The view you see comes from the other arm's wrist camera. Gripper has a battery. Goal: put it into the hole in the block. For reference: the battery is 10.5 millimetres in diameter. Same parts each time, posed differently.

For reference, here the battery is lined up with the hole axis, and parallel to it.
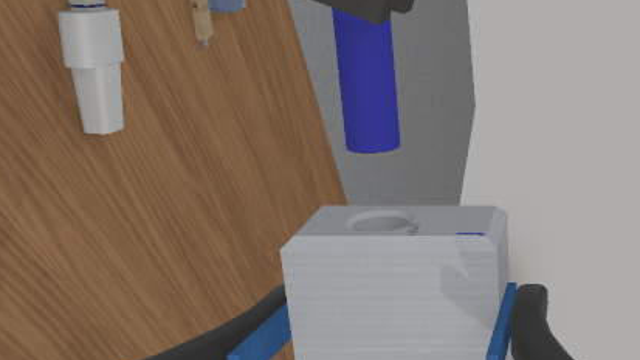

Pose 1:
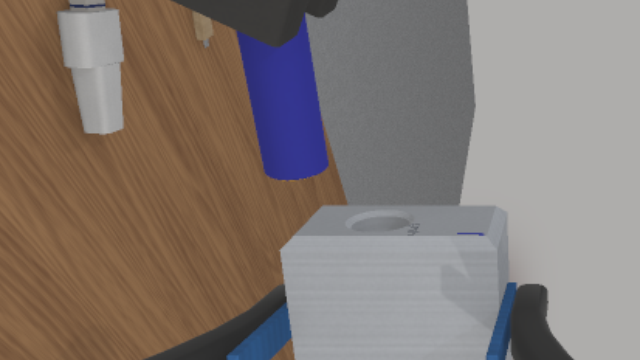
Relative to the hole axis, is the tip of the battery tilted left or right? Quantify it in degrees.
2° right
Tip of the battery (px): [297, 169]
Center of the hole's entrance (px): [380, 220]
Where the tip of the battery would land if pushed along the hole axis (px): [308, 263]

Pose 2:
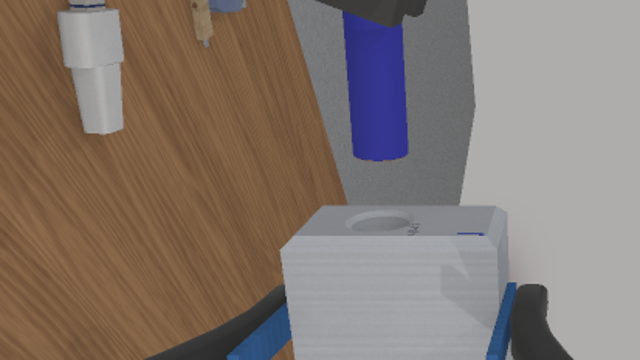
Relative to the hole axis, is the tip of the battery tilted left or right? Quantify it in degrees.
1° left
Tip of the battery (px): [381, 155]
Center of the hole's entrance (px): [380, 220]
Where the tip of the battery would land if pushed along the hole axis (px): [387, 227]

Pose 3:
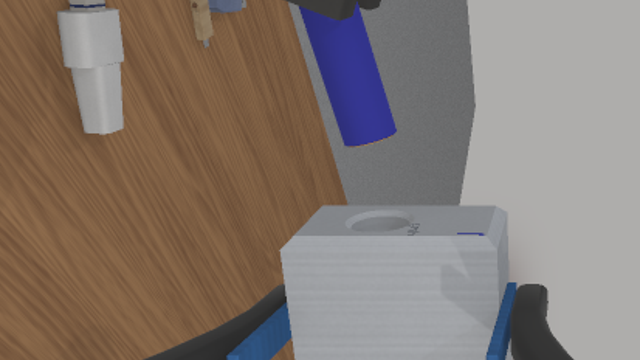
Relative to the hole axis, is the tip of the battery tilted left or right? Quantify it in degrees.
12° right
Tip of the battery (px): [371, 139]
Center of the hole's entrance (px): [380, 220]
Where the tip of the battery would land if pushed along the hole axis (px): [378, 221]

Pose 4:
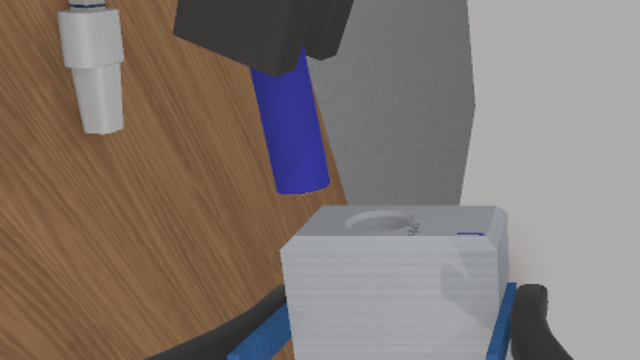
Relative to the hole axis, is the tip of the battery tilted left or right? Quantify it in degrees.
4° right
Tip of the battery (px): [304, 188]
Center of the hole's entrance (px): [380, 220]
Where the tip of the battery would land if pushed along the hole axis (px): [307, 220]

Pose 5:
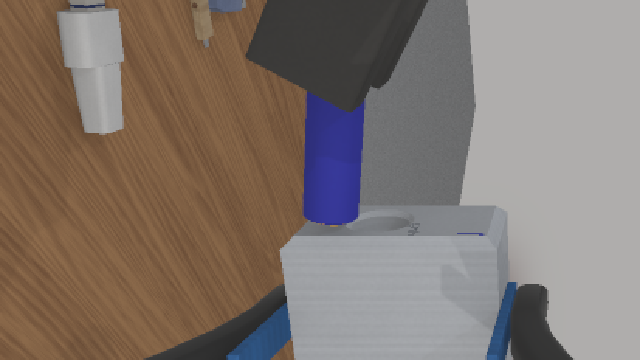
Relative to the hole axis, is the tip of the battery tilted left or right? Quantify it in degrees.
8° left
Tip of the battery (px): [330, 216]
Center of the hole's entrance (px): [380, 220]
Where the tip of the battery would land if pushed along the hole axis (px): [332, 229]

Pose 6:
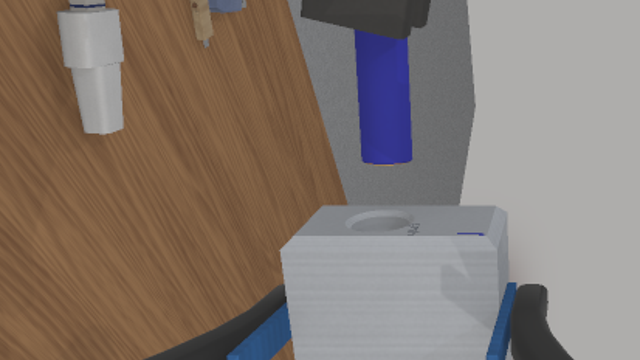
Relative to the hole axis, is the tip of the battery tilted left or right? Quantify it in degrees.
2° left
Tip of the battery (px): [387, 161]
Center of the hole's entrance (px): [380, 220]
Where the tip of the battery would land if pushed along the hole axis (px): [391, 206]

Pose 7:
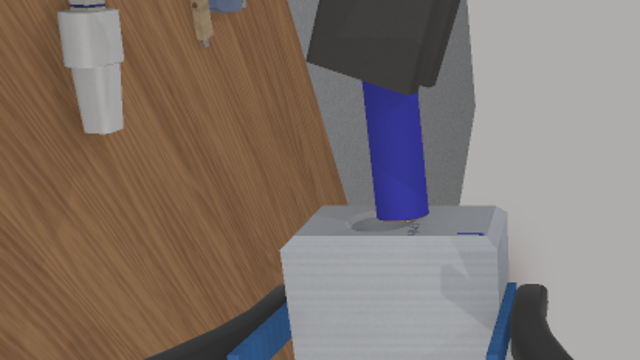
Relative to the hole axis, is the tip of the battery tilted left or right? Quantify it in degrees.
1° right
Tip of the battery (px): [403, 216]
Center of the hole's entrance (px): [380, 220]
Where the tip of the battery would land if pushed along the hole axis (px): [403, 221]
